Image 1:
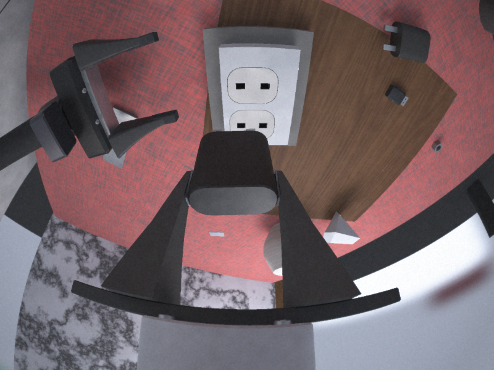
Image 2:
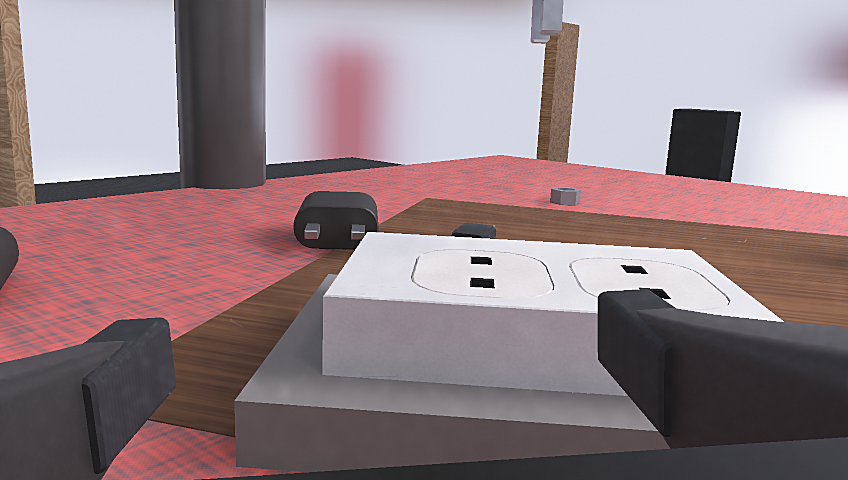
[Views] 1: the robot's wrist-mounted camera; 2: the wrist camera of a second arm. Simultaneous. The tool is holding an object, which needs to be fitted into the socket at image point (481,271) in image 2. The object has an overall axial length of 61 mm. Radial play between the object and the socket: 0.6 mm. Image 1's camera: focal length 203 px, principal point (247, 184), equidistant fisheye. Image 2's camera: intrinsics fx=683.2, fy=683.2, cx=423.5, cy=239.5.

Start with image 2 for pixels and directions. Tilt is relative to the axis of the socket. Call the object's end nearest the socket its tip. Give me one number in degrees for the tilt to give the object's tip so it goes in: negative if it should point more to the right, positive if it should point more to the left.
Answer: +2°
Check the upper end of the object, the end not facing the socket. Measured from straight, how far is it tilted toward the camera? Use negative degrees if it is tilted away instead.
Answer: -2°
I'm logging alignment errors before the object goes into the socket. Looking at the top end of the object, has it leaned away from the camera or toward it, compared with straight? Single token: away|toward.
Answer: away
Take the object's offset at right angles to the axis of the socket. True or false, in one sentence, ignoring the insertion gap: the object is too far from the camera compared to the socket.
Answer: False, it is not too far from the camera.
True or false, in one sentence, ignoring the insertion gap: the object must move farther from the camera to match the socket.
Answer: True, it must move farther from the camera.
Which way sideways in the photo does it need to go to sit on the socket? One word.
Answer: left
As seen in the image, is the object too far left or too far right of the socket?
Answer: Too far right
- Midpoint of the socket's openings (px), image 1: (252, 86)
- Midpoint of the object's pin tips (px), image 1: (234, 131)
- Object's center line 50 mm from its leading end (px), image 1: (233, 184)
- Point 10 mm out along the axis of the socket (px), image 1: (253, 90)
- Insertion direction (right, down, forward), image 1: [-0.01, -0.75, 0.66]
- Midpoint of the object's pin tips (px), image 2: (544, 38)
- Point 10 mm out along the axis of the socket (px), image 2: (484, 234)
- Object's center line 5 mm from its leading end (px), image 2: (545, 15)
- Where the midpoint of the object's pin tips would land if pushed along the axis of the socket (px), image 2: (524, 289)
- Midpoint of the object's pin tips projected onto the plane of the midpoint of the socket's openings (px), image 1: (237, 96)
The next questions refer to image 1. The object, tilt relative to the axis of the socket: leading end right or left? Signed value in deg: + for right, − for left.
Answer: -2
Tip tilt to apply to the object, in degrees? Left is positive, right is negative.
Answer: -2°
